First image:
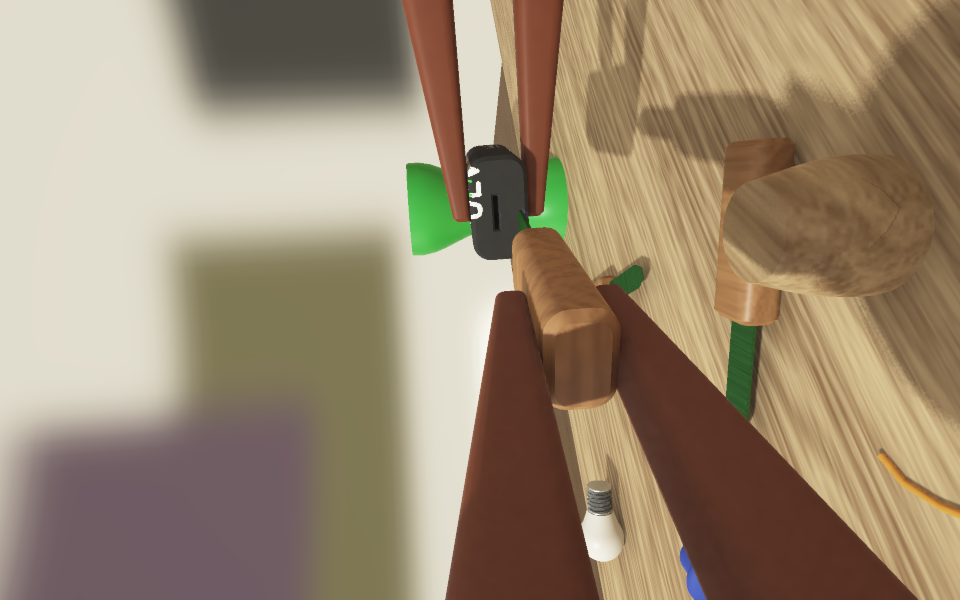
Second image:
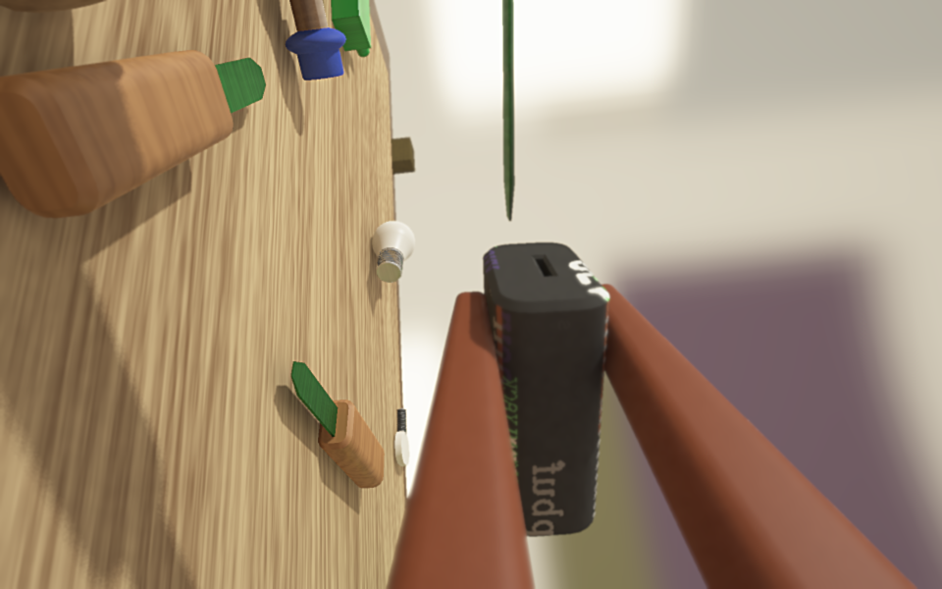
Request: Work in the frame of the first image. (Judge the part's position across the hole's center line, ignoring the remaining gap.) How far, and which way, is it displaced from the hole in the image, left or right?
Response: 7.6 mm right
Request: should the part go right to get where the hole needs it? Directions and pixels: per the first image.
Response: no
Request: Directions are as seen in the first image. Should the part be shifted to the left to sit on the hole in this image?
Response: Yes
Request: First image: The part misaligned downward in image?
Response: Yes
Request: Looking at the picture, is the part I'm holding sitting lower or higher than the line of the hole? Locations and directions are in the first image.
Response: lower
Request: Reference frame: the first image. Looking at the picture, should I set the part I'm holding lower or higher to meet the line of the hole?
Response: higher
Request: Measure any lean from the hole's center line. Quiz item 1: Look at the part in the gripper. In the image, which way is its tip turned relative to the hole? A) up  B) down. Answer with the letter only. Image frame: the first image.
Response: A
